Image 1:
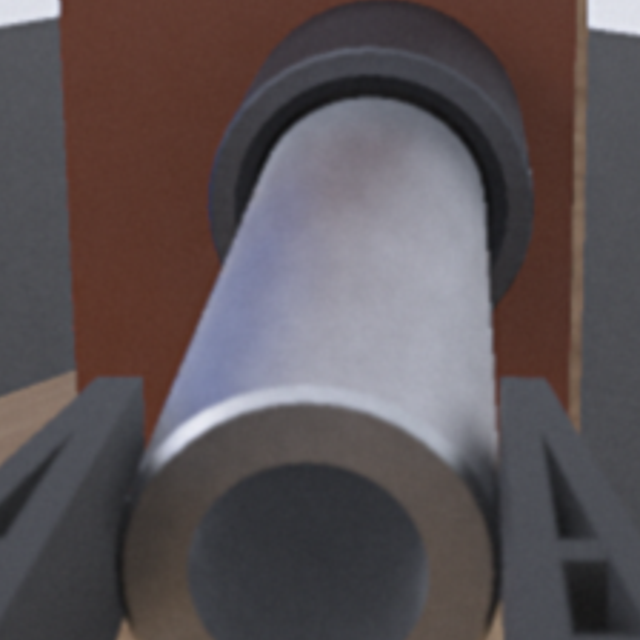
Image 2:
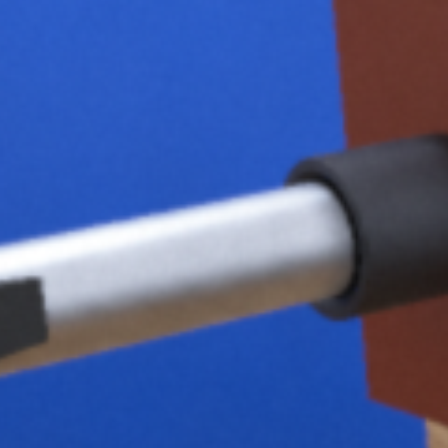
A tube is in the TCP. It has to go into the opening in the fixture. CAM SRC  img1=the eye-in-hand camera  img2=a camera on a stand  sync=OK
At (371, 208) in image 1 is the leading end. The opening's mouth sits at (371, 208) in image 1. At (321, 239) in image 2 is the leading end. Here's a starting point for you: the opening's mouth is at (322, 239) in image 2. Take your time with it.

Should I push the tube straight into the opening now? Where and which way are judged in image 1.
Yes. It's lined up and straight, so push it straight in.
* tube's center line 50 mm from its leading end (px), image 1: (340, 387)
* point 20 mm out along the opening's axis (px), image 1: (361, 267)
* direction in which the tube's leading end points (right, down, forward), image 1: [0.00, -0.23, 0.97]
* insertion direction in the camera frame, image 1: [0.00, -0.23, 0.97]
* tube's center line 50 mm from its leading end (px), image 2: (100, 288)
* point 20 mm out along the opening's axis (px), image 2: (237, 258)
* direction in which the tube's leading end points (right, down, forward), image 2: [0.84, -0.17, 0.51]
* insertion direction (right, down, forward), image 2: [0.84, -0.17, 0.51]
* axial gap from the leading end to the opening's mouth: 0.2 mm
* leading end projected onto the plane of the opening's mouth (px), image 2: (322, 239)
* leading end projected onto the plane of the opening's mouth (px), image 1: (371, 208)
